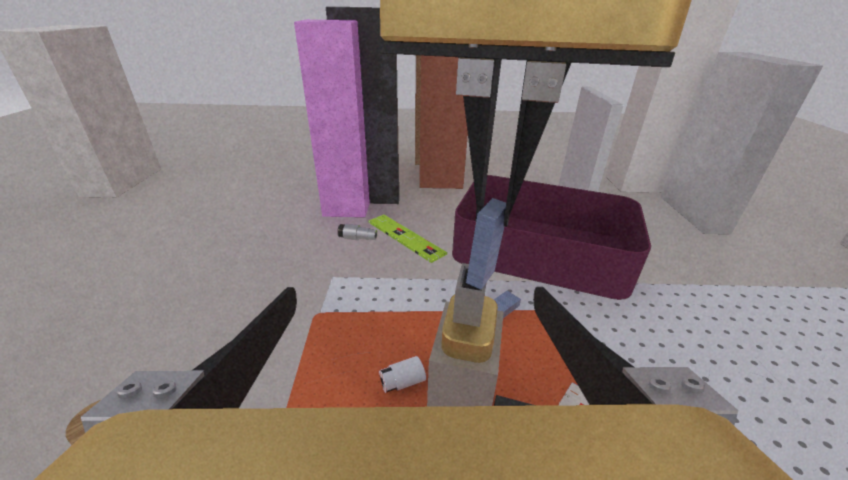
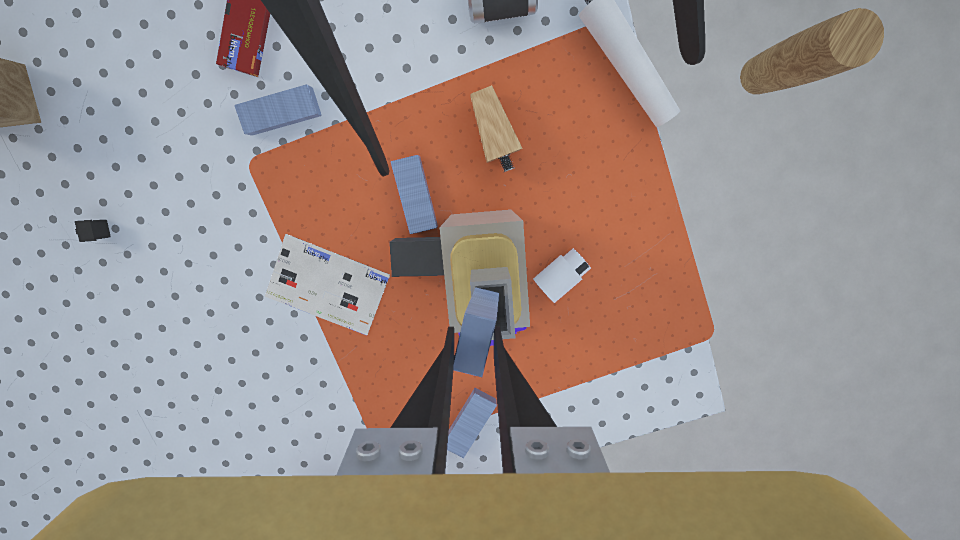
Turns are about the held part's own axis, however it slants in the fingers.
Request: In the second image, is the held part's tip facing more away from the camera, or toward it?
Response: Away
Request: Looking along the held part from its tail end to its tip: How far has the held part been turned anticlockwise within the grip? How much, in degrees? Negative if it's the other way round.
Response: -13
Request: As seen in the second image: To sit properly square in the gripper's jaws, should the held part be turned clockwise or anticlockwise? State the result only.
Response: Anticlockwise
